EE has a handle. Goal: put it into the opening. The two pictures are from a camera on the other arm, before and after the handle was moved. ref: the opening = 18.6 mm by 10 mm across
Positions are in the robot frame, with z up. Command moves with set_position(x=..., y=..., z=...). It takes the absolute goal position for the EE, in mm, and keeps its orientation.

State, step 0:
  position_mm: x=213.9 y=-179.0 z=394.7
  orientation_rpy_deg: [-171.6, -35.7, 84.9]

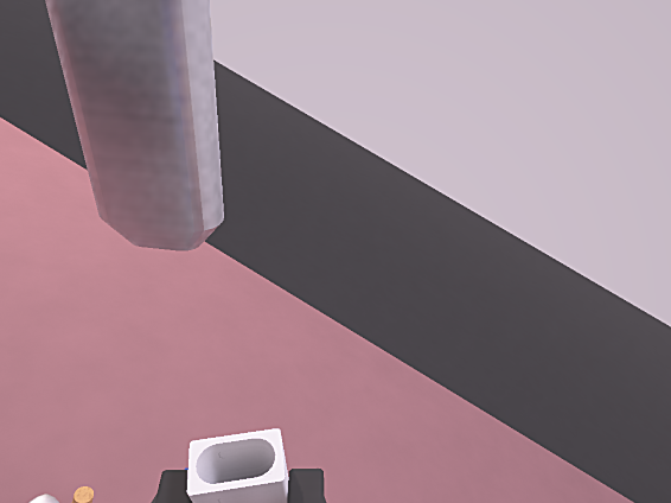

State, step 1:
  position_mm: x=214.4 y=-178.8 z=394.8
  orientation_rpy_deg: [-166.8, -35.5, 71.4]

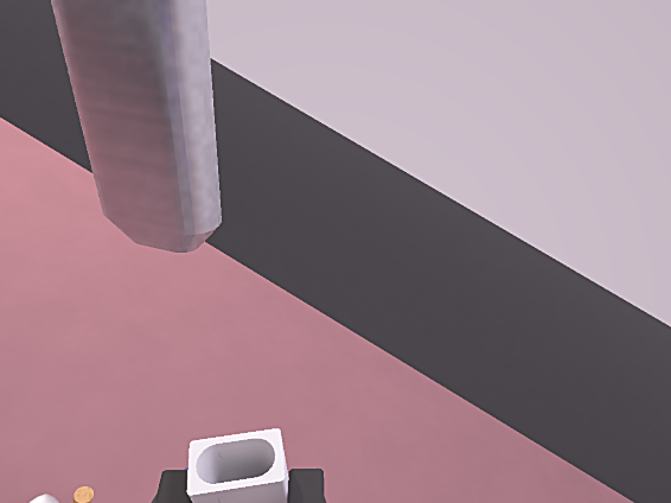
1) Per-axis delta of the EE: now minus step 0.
x=0.5 y=0.2 z=0.1
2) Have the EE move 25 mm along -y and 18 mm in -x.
set_position(x=196.4, y=-203.8, z=394.8)
